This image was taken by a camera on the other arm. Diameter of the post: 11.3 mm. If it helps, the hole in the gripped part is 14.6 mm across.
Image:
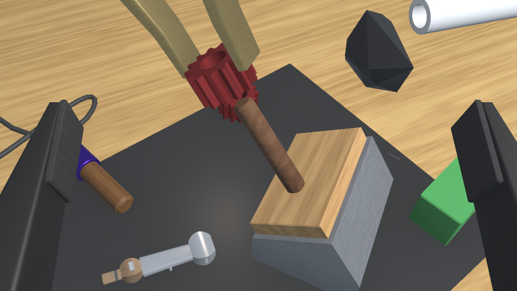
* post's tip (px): [241, 102]
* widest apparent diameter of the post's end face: 16 px
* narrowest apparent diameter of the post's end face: 7 px
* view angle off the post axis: 64°
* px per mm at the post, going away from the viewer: 0.9
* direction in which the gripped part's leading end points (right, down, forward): [0.45, 0.74, 0.50]
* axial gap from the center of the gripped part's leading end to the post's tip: 10.1 mm
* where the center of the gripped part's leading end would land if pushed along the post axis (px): [239, 103]

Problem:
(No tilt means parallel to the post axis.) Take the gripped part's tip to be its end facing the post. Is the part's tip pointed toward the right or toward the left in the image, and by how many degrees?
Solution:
Toward the left, 2°

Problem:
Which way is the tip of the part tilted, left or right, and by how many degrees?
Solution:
Left, 2 degrees

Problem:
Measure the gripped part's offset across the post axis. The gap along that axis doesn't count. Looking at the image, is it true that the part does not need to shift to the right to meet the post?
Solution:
No

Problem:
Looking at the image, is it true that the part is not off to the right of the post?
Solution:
Yes

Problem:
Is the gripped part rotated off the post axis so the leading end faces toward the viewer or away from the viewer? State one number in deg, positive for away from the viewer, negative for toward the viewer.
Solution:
+2
